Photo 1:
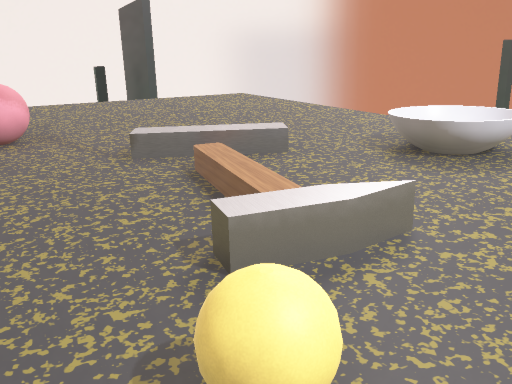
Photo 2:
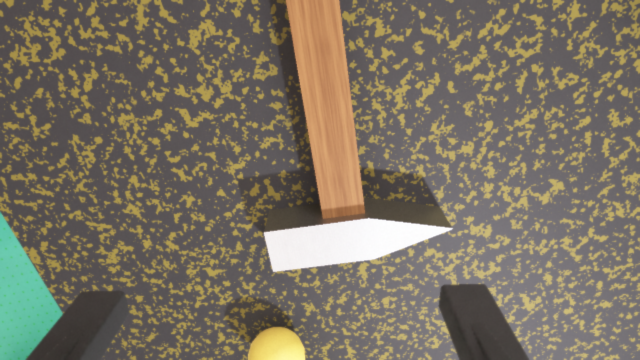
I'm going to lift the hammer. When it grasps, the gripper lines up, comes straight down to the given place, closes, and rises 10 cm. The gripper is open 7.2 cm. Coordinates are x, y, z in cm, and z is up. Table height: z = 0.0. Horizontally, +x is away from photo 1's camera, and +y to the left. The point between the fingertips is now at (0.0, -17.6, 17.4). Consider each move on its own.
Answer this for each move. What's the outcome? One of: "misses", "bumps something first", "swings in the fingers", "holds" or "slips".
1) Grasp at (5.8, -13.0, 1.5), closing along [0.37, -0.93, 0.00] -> bumps something first
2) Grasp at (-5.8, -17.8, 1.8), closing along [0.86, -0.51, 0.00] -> bumps something first
